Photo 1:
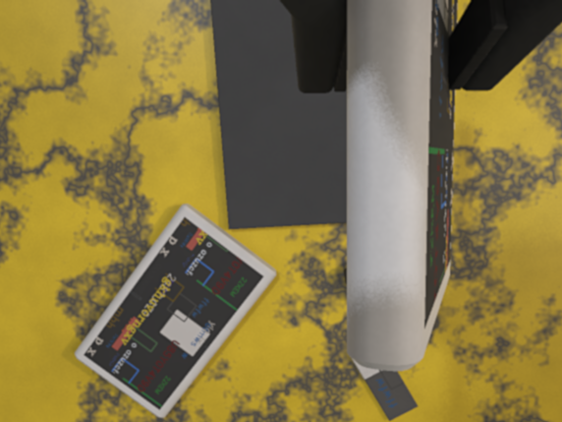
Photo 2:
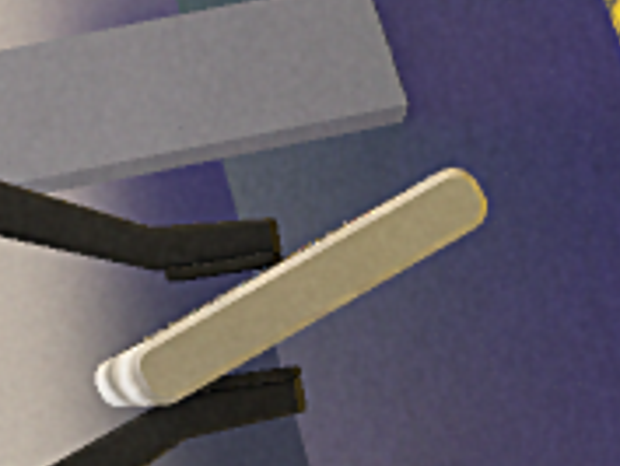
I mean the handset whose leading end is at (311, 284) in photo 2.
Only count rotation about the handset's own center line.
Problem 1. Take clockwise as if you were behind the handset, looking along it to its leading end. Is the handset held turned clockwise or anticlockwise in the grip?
Clockwise

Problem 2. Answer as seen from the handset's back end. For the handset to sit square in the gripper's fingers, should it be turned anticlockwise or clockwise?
Anticlockwise
